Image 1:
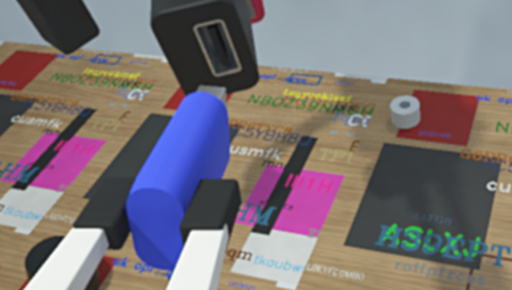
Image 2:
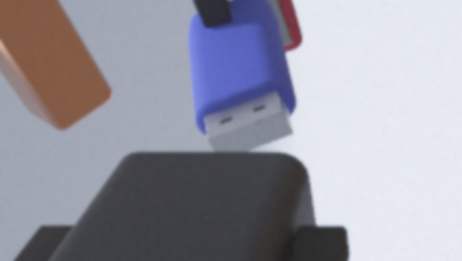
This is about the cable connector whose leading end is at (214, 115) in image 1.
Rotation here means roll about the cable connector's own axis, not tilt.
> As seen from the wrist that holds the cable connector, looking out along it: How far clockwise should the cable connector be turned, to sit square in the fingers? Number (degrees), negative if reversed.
-5
